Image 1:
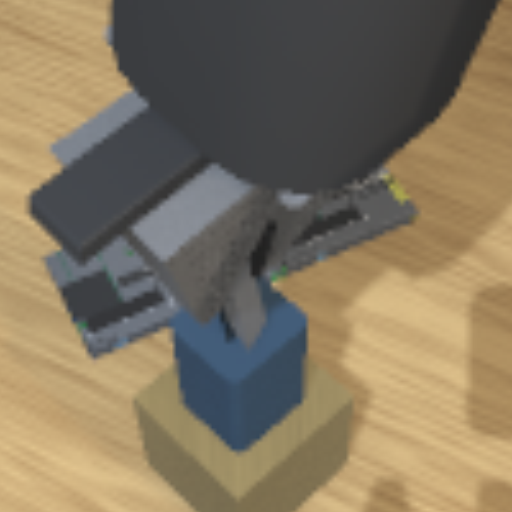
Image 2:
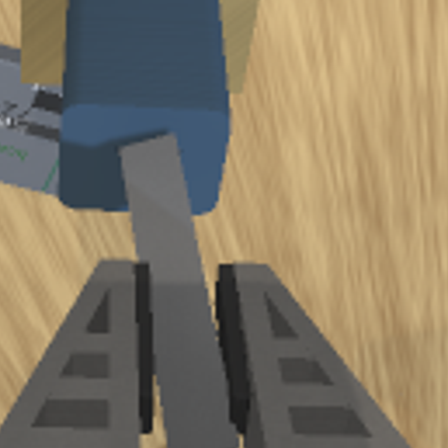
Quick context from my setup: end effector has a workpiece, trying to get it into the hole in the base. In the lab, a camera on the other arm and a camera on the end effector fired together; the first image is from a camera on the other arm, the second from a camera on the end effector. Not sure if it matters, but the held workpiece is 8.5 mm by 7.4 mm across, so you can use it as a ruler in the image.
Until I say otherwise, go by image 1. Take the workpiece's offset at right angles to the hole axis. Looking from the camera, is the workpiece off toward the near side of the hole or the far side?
Near side

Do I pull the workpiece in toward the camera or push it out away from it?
Push it out away from the camera, 3.6 mm.

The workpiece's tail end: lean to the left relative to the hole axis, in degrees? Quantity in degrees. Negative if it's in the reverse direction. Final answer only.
6

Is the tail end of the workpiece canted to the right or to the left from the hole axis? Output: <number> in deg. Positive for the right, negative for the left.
-6

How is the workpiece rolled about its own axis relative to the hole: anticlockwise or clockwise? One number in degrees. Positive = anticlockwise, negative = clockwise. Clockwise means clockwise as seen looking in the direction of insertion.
19

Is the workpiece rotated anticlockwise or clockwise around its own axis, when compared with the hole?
Anticlockwise

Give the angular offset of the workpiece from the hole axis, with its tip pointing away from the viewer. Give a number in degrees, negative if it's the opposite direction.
4

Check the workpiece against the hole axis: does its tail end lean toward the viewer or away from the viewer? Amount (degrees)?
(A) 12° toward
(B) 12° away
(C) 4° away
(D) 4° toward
D
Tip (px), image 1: [248, 331]
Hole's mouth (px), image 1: [235, 323]
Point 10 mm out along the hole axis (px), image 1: [233, 299]
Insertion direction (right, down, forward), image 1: [0.02, 0.51, 0.86]
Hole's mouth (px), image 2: [147, 163]
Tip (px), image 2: [151, 150]
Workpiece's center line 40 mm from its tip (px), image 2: [196, 395]
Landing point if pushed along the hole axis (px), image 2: [150, 142]
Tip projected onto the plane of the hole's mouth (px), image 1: [248, 335]

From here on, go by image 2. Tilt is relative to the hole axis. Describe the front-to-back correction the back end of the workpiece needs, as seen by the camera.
Leaning toward the camera

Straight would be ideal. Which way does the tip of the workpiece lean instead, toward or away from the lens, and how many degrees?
Toward the lens, 2°
